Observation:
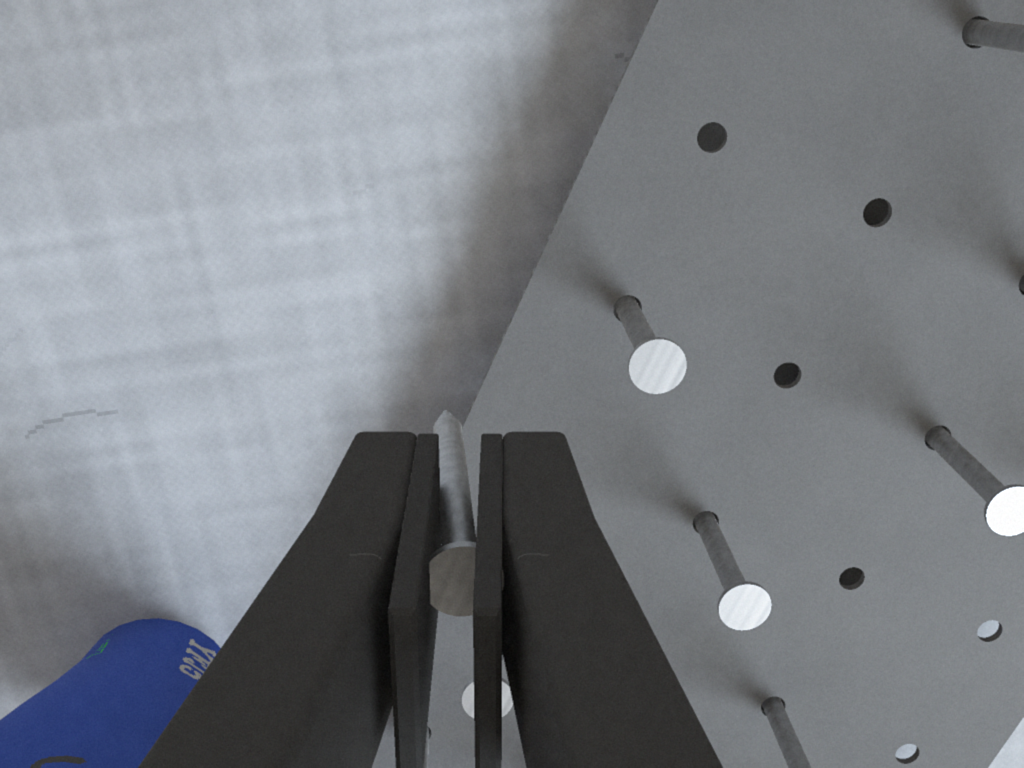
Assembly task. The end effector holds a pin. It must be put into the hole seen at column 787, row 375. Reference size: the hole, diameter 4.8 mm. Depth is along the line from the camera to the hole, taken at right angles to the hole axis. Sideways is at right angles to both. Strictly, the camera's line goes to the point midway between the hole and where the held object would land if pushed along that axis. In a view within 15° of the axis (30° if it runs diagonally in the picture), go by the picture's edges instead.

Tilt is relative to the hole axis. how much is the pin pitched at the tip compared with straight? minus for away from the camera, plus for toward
+2.4°

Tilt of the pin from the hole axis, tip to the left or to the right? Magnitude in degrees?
Left, 1.3°

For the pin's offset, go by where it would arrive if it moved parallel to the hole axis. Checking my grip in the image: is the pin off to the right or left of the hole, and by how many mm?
Left, 49.4 mm

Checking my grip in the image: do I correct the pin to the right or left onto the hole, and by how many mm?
Right, 49.4 mm

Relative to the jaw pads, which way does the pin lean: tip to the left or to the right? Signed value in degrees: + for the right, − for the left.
-5.2

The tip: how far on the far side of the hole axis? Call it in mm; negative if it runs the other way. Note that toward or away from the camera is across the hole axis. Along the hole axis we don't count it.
-32.7

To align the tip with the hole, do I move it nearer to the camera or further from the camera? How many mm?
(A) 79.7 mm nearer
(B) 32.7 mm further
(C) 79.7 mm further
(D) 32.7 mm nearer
B

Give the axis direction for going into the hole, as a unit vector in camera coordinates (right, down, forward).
[-0.05, -0.36, 0.93]

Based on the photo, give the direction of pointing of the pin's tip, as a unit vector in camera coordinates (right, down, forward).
[-0.09, -0.38, 0.92]

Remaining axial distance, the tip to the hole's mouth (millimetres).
36.1 mm

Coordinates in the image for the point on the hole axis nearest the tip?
[860, 464]

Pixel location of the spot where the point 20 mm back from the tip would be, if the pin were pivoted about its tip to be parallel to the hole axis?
[446, 475]

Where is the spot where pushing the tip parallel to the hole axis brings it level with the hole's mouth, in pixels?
[445, 329]

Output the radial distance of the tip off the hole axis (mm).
59.2 mm
